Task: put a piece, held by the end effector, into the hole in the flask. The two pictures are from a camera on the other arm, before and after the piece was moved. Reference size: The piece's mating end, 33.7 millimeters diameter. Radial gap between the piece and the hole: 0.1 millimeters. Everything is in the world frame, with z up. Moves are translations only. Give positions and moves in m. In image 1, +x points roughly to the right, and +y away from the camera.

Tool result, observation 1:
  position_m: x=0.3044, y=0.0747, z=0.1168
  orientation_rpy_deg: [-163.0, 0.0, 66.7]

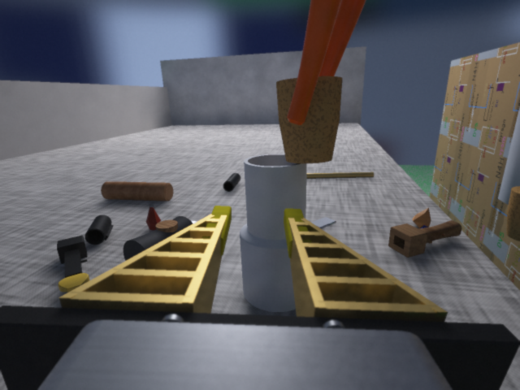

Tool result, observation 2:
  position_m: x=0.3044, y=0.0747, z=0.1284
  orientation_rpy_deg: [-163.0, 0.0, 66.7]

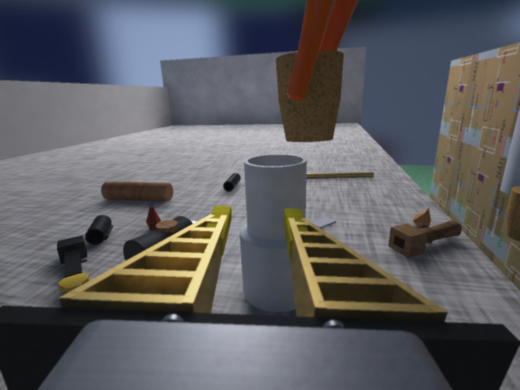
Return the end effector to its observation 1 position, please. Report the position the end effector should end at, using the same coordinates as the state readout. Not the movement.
x=0.3044, y=0.0747, z=0.1168

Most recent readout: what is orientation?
[-163.0, 0.0, 66.7]
